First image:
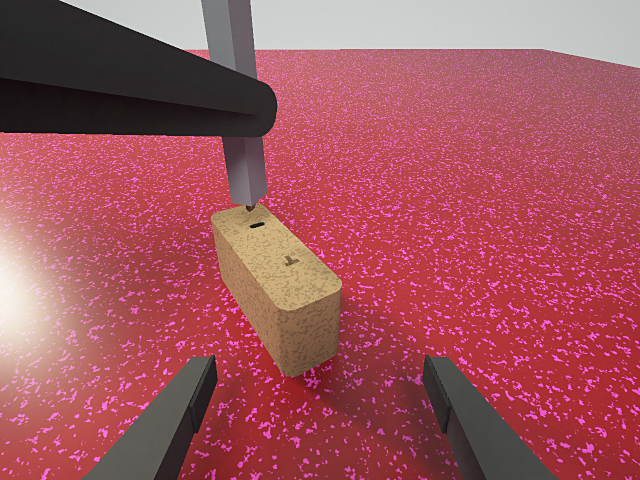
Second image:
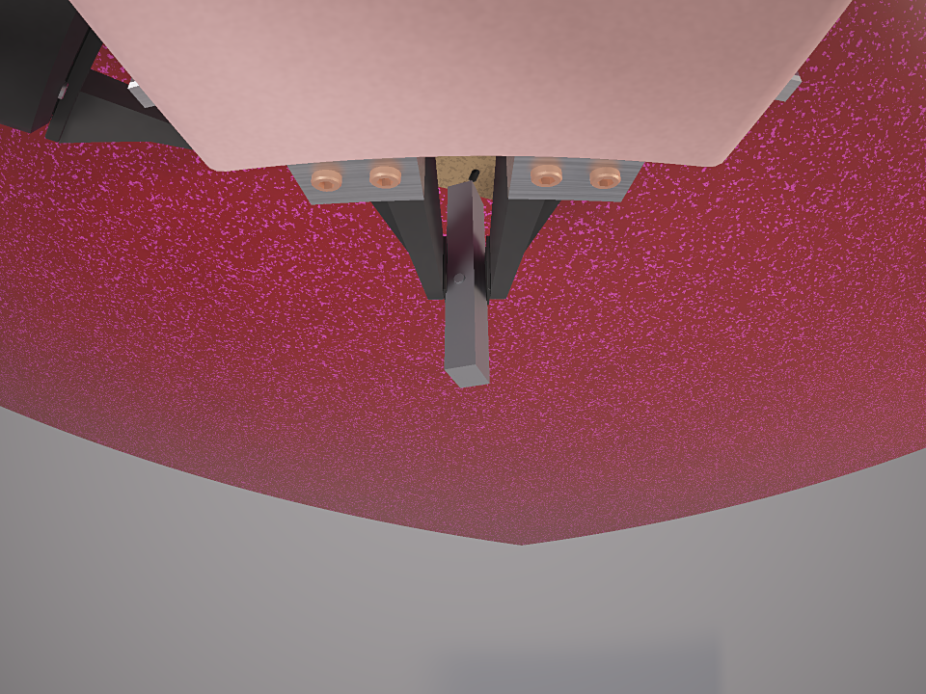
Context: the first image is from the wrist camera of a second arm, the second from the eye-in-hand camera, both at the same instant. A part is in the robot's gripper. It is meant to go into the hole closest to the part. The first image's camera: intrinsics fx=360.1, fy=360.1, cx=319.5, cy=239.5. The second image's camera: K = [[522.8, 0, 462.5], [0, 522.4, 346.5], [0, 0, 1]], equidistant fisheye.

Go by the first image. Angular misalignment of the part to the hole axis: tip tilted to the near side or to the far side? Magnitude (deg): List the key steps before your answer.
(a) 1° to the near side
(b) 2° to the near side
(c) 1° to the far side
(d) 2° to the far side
If it were straight, the part would be seen about 61° from end-on
It's seen about 63° from end-on
Its rear end leans 63 - 61 = 2° to the far side, so its tip points to the near side
Answer: b
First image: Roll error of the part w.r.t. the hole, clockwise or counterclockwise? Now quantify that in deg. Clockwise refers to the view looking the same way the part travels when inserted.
37° counterclockwise
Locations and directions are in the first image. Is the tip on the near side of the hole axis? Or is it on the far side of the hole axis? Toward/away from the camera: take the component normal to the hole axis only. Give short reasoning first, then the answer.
The first image: tip at [251, 209], hole at [257, 225]
The second image: tip at [465, 185], hole at [474, 175]
Let g be the gap along the axis, d the offset away from the first image's camera, and s the offset to the right in the first image
s ≈ -1.7 mm
In the first image it looks 6.2 mm out along the axis: 0.85 g + 0.52 d = 6.2
In the second image it looks -2.7 mm across the axis (right is positive): 0.78 d - 0.63 s = -2.7
Solving: g = 10.3 mm, d = -4.8 mm
Answer: near side
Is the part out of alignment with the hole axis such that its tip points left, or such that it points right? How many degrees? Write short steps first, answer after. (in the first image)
Tip at [251, 209]
50 mm back along its center line: [234, 64]
If it were straight, that would be at [236, 65]
The difference has a component of 1.8 px left
At about 3.34 px/mm, that's 1.8 / 3.34 = 0.5 mm
Its rear end leans asin(0.5 / 50) = 1° that way, so its tip points right
Answer: 1° right
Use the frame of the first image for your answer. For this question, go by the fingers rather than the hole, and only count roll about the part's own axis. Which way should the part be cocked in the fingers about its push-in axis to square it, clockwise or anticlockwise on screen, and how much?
clockwise, 19°
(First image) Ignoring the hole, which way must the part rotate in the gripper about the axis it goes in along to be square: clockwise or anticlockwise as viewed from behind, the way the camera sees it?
clockwise
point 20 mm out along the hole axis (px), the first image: [252, 180]
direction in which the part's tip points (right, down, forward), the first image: [0.00, 0.84, 0.54]
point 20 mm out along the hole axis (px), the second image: [473, 215]
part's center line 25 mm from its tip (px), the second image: [466, 240]
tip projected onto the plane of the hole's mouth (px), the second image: [466, 166]
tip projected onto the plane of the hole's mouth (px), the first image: [253, 231]
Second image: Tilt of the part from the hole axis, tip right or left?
left
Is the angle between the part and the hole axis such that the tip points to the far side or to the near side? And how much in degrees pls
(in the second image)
1° to the near side
